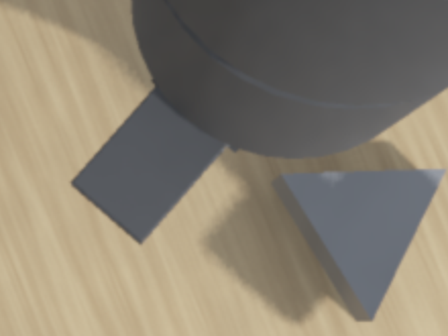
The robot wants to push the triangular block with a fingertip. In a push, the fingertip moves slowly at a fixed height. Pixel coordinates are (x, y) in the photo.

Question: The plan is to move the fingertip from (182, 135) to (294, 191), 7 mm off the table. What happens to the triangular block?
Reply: It slides along with almost no turn.
